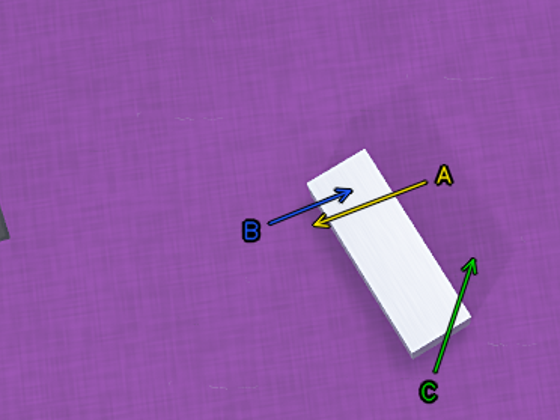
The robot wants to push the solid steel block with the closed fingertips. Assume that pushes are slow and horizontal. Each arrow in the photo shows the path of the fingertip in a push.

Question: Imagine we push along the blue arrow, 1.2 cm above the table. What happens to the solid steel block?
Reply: It slides, and turns clockwise by about 20° (seen from above).
